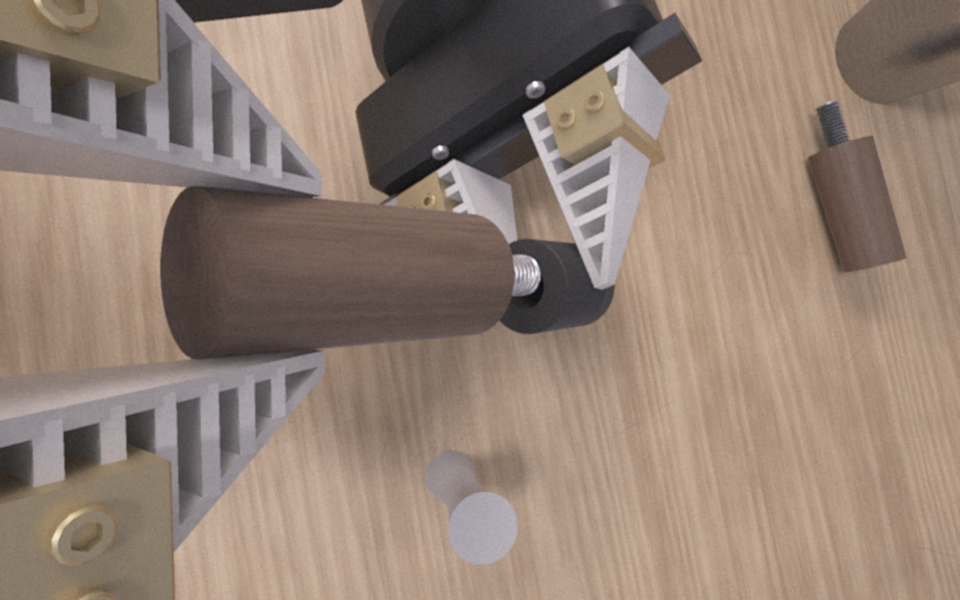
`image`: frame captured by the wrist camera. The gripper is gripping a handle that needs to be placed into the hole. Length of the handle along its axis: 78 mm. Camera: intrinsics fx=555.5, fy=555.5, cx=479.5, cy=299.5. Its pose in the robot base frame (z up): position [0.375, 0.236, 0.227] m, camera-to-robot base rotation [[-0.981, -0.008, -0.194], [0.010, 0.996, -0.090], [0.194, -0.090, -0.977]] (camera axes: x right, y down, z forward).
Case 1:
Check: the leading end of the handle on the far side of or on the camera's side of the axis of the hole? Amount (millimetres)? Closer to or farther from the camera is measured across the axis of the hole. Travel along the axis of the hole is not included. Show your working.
Tip at [524, 275], hole at [524, 286]
Gap along the axis ≈ 3.7 mm
Pushed straight in, it lands at [532, 275]
Its miss has a component of 8.3 px towards the camera
Scale that way ≈ 3.36 px/mm
Offset = 8.3 / 3.36 = 2.5 mm
=> 2.5 mm to the camera's side
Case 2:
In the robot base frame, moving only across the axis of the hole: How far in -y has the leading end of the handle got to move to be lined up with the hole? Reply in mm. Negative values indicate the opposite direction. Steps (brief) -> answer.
Move down in the image ≈ 2.9 mm, along [-0.03, 0.99, -0.12]
Move away from the camera ≈ 2.5 mm, along [0.67, -0.07, -0.74]
y: 2.9 × 0.99 + 2.5 × -0.07 = 2.7 mm
=> -2.7
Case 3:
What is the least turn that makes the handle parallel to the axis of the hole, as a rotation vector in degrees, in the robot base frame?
[0, -4, 1]
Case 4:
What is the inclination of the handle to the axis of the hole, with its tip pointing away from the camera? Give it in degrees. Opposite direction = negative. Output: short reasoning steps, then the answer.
Tip at [524, 275]
50 mm back along its center line: [356, 274]
If it were straight, that would be at [370, 275]
The difference has a component of 14.5 px away from the camera
At about 3.8 px/mm, that's 14.5 / 3.8 = 3.8 mm
Its back end leans asin(3.8 / 50) = 4° that way, so its tip points towards the camera
=> -4
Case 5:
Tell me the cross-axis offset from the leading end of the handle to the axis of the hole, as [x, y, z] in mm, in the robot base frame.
[1.6, 2.7, -2.2]
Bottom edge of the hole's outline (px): [524, 309]
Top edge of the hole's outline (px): [524, 264]
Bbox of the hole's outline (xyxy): [506, 264, 544, 309]
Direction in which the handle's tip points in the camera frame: [0.66, -0.03, 0.75]
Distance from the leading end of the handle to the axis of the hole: 3.8 mm
